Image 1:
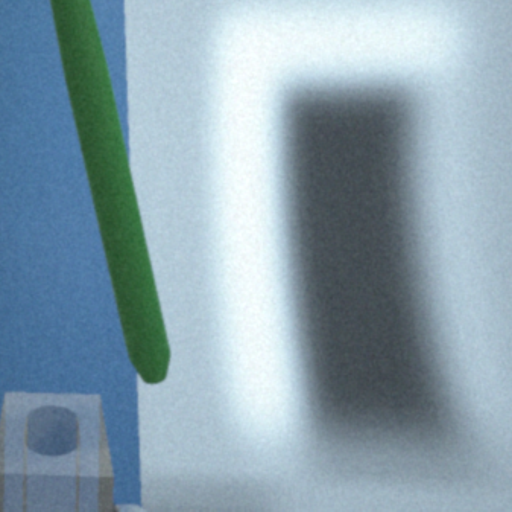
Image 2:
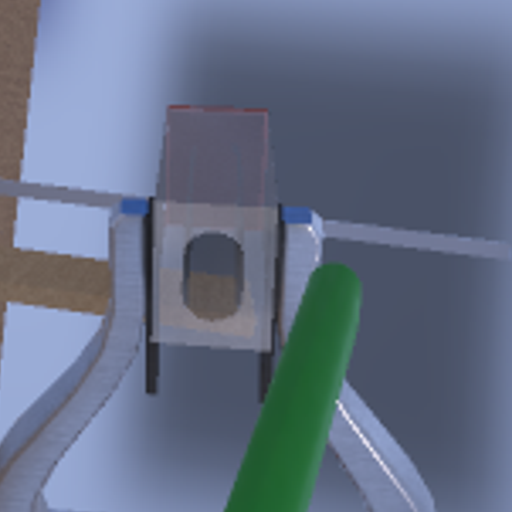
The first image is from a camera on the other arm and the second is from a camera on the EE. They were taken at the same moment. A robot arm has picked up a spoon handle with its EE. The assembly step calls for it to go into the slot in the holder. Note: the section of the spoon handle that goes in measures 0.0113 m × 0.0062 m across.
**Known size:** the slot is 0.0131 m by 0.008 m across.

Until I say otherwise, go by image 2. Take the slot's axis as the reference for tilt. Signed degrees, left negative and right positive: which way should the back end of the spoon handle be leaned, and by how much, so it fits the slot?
+14°
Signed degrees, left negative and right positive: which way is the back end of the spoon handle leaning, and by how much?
-14°
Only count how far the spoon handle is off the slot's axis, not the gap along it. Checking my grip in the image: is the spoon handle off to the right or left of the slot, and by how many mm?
Right, 15.5 mm
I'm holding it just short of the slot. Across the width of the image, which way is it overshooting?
To the right.
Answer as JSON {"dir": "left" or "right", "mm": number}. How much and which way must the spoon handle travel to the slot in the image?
{"dir": "left", "mm": 15.5}
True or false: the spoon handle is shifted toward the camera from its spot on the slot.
True
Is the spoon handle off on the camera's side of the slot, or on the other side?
the camera's side
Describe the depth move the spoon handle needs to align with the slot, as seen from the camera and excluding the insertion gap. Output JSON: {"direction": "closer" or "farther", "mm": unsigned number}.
{"direction": "farther", "mm": 1.8}
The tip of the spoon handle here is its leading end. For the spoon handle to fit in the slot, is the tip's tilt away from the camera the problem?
No
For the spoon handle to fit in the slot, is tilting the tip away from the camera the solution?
Yes
